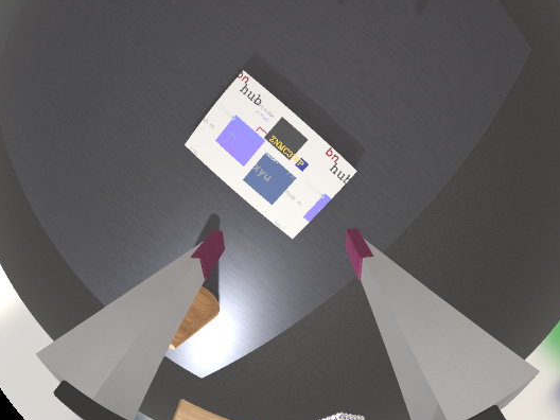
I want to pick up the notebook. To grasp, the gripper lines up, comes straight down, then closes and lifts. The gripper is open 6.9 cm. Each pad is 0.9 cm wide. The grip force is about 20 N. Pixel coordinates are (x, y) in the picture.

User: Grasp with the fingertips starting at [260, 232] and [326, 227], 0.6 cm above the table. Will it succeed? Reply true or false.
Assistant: false
